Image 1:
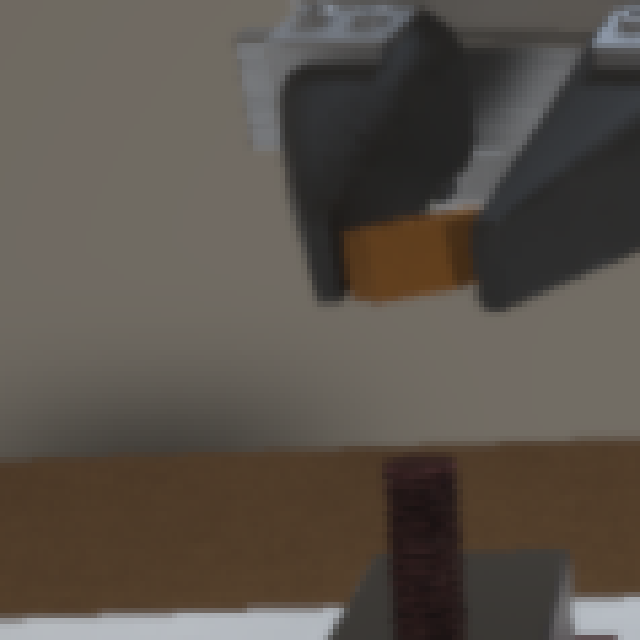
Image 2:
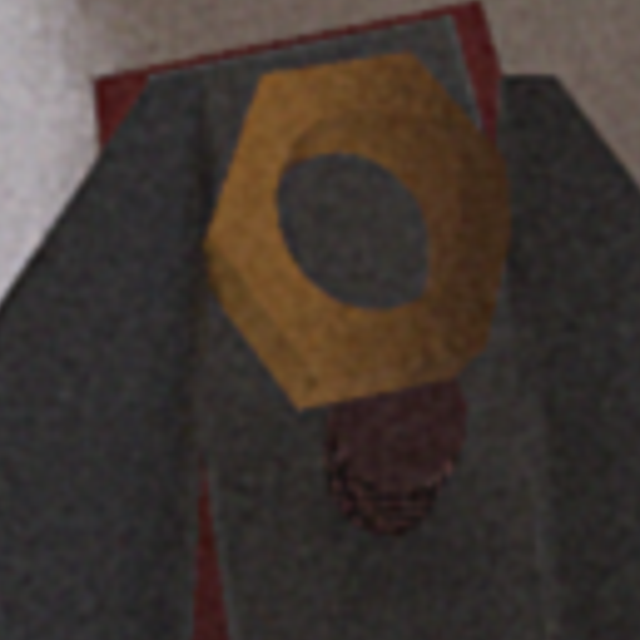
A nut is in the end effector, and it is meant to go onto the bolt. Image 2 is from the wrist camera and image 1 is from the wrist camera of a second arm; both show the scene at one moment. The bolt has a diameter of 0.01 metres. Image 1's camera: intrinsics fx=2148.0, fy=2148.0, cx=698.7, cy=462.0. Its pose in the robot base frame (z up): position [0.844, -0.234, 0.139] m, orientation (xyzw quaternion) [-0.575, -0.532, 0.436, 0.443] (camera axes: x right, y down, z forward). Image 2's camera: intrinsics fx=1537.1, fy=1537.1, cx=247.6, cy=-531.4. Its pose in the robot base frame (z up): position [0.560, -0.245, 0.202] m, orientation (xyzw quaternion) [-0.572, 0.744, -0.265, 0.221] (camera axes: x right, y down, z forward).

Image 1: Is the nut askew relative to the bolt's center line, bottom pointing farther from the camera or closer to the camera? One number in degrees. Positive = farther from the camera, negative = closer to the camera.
-3
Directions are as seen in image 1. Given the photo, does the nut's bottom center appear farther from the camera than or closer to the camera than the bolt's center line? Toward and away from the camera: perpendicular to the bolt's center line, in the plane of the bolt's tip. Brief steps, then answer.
Bottom at (426, 289), bolt at (419, 461)
Gap along the axis ≈ 22.9 mm
Pushed straight on, it lands at (437, 471)
Its miss has a component of 10.8 px closer to the camera
Scale that way ≈ 1.79 px/mm
Offset = 10.8 / 1.79 = 6.0 mm
Final answer: closer
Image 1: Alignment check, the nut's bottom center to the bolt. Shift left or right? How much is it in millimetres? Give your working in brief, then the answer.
Bottom at (426, 289), bolt at (419, 461)
Gap along the axis ≈ 22.9 mm
Pushed straight on, it lands at (437, 471)
Its miss has a component of 17.4 px right
Scale that way ≈ 8.02 px/mm
Offset = 17.4 / 8.02 = 2.2 mm
Final answer: 2.2 mm left
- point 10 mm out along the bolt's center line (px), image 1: (414, 384)
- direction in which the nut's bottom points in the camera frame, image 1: [0.17, 0.97, 0.19]
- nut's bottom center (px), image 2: (344, 244)
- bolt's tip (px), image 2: (397, 408)
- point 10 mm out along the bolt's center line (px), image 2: (405, 380)
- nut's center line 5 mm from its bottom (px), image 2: (358, 222)
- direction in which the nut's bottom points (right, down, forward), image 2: [-0.12, 0.64, 0.76]
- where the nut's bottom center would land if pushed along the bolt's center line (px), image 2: (337, 327)
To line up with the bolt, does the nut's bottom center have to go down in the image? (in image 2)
yes
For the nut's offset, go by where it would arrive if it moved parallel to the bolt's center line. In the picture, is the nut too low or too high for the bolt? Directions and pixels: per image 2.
It's too high in the picture.
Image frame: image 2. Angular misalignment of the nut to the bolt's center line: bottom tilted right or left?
left
